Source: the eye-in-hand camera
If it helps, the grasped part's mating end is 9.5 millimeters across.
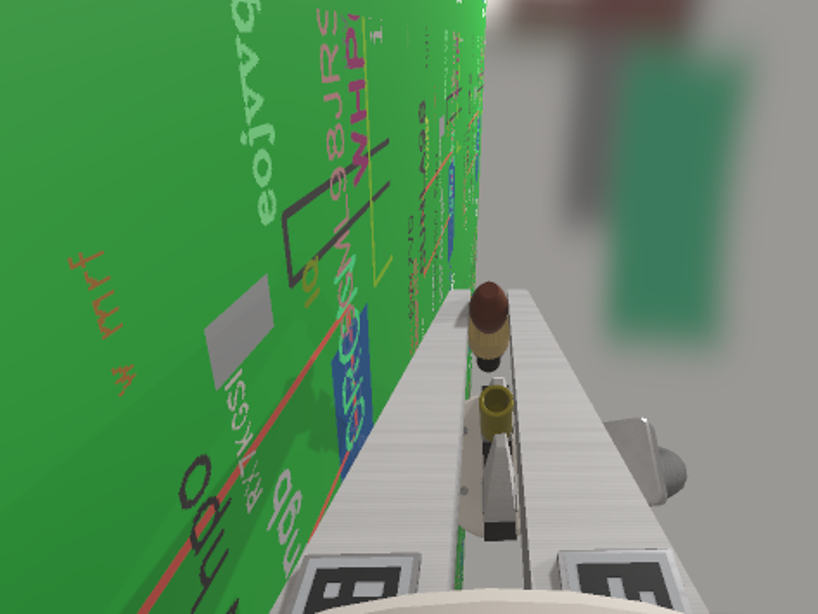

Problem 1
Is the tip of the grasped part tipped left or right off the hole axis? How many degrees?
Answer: Left, 1°
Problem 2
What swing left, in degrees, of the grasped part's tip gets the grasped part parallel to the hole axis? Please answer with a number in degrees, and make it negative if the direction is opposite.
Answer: -1
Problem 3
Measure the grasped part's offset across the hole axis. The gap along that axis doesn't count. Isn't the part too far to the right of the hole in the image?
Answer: No
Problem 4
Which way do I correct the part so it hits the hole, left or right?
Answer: right
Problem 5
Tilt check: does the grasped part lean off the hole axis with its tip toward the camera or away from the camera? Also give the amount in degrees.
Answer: Away, 14°
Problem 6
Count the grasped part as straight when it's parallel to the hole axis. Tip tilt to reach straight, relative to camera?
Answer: 14° toward the camera.
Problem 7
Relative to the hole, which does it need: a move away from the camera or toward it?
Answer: toward
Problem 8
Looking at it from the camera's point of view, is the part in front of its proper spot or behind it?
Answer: behind
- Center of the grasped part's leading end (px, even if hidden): (488, 361)
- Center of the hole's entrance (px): (496, 400)
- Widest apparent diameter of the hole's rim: 26 px
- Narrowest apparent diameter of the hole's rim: 24 px
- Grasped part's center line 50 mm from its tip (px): (488, 308)
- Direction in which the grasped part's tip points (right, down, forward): [-0.02, 0.52, 0.85]
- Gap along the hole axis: 15.7 mm
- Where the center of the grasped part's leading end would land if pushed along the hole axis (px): (489, 381)
